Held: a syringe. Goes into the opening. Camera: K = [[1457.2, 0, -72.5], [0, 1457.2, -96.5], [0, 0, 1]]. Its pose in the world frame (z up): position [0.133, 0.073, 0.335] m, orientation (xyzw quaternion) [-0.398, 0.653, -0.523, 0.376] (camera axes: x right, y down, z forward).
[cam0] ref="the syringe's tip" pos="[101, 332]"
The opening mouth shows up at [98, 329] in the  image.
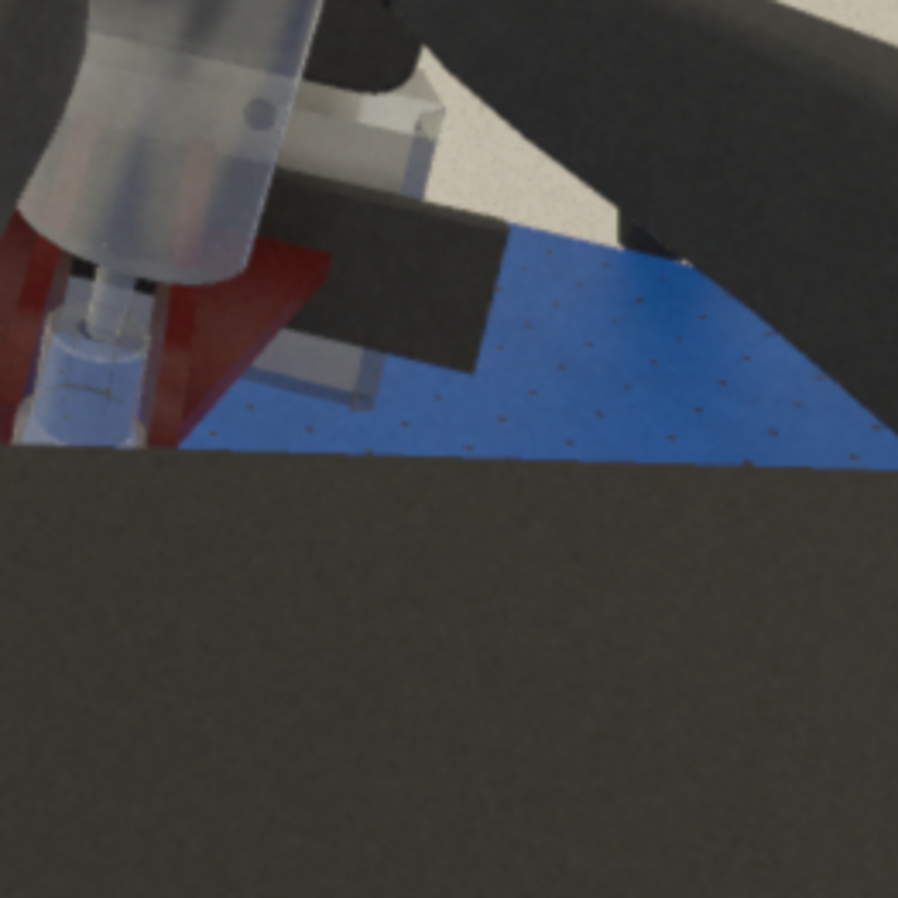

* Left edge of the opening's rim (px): [76, 324]
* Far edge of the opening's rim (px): [100, 317]
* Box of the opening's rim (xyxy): [76, 317, 119, 342]
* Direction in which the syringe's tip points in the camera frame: [-0.21, 0.95, 0.22]
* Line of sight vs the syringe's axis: 62.9 degrees

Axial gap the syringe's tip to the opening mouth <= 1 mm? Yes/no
Yes
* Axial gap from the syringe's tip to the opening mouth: 0.3 mm
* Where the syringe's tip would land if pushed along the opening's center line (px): [100, 335]

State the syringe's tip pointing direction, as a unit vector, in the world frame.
[0.17, 0.24, -0.96]

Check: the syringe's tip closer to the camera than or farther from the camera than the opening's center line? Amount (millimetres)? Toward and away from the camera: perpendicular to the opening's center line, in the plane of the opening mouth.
1.0 mm closer

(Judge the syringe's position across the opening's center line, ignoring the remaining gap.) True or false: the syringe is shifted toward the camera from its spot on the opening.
True

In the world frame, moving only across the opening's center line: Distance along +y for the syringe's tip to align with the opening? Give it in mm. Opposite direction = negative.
-0.3

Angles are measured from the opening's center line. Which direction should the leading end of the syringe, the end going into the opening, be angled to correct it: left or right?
right

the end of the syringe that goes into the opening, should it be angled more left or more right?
right

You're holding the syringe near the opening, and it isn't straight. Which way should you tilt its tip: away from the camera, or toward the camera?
away

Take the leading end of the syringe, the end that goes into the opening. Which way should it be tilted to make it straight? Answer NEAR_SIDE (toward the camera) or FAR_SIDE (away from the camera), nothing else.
FAR_SIDE

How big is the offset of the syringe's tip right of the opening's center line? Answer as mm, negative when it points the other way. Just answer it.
0.4

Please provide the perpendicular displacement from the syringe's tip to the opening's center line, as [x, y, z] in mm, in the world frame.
[1.1, -0.3, 0.2]
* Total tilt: 6.5 degrees
